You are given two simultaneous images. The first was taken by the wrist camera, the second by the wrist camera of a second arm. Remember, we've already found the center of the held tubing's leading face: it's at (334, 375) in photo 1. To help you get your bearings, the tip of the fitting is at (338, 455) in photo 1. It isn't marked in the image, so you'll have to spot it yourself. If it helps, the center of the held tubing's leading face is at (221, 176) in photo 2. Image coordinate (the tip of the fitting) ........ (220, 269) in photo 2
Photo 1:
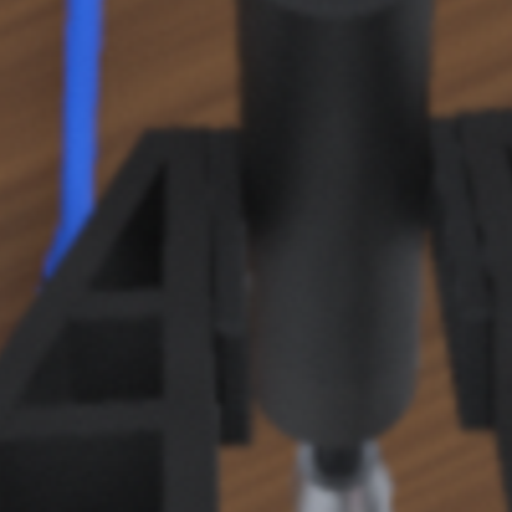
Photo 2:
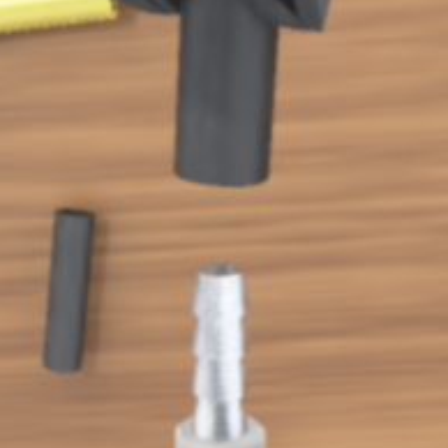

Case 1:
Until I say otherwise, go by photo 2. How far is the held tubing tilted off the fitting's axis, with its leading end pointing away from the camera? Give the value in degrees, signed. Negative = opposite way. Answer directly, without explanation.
-2
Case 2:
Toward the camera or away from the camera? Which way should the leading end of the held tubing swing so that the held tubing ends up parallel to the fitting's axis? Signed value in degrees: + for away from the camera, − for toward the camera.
+2
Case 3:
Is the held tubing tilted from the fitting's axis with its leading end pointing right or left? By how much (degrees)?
3 degrees left
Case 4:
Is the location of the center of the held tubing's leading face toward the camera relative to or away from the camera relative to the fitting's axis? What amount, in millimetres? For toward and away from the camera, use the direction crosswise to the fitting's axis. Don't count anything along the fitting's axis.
0.1 mm away
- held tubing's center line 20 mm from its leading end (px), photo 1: (334, 212)
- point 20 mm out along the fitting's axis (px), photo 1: (331, 321)
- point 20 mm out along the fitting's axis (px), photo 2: (220, 111)
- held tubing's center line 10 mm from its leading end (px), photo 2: (225, 94)
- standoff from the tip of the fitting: 12.0 mm
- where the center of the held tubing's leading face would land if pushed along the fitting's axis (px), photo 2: (221, 268)
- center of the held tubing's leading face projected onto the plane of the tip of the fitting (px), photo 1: (338, 453)
